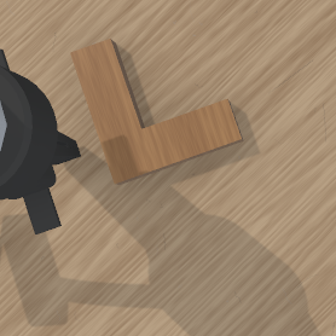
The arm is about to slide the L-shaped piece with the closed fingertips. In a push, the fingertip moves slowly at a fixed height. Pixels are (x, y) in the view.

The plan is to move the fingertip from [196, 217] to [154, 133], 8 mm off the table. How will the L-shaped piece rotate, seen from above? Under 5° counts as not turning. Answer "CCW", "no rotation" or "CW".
no rotation
